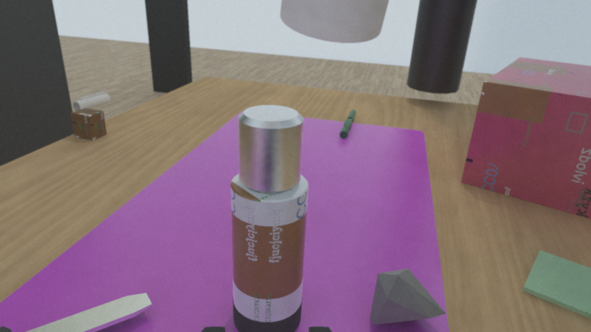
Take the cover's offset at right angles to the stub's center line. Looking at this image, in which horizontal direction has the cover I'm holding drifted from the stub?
To the right.
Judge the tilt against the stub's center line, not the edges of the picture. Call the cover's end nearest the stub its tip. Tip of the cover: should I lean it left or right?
Right.
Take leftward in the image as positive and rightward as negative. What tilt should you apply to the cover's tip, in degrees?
-5°
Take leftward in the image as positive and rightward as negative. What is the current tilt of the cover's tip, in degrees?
5°
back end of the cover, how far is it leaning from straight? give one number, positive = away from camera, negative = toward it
-14°
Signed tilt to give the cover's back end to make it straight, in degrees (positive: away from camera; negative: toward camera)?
+14°
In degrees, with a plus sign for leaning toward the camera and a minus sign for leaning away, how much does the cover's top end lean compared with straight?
+14°
